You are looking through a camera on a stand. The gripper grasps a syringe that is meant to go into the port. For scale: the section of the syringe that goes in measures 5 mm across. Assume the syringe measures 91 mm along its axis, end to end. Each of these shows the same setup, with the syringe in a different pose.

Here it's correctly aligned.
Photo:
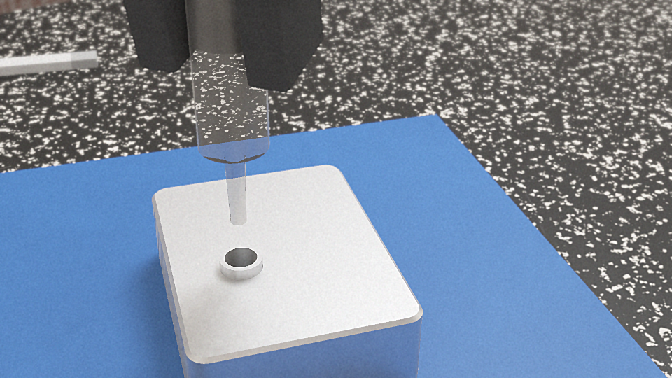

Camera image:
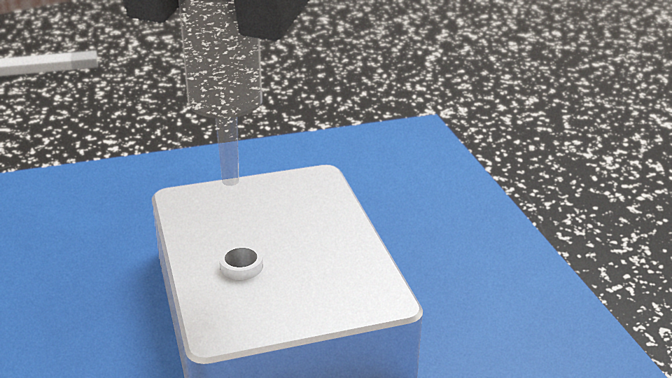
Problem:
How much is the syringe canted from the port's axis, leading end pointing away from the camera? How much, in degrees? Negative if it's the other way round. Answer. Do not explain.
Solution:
0
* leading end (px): (230, 181)
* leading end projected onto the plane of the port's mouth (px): (235, 257)
